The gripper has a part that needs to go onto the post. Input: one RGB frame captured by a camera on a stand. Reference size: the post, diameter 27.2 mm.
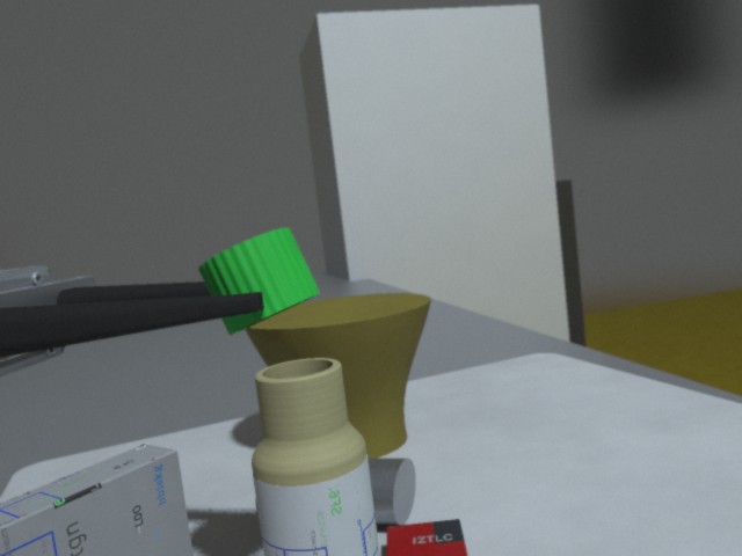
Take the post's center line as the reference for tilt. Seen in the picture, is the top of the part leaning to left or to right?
left
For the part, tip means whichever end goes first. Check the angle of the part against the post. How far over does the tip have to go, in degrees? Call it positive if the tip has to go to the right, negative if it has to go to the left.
-17°
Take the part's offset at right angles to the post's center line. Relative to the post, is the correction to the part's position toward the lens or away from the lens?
Toward the lens
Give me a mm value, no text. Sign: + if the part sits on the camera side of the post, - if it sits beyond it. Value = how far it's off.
-17.2
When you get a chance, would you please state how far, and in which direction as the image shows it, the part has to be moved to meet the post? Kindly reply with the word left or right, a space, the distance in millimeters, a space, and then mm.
right 4.9 mm
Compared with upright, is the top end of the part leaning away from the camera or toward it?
away
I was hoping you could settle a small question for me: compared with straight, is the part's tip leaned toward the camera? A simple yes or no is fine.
Yes
